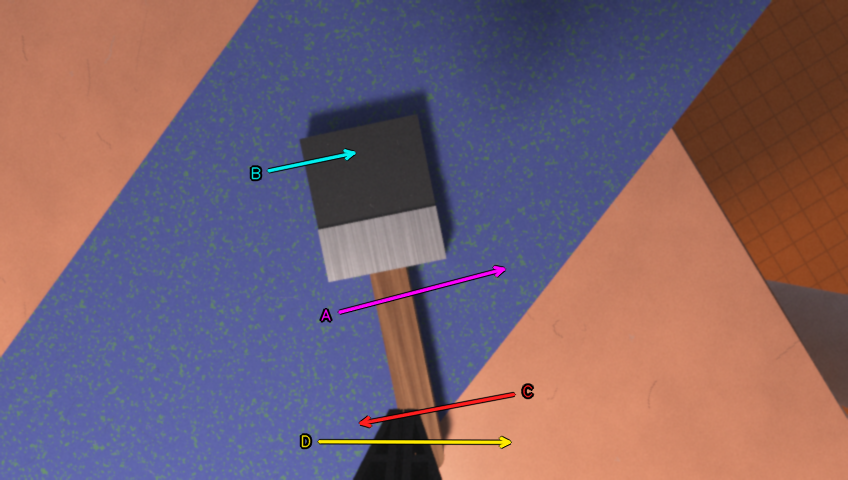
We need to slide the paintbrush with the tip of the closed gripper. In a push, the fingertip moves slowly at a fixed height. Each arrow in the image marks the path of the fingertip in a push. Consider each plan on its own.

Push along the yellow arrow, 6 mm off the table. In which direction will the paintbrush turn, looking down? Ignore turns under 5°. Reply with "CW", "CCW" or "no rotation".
CCW

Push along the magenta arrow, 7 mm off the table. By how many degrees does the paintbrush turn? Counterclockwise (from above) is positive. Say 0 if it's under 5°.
48
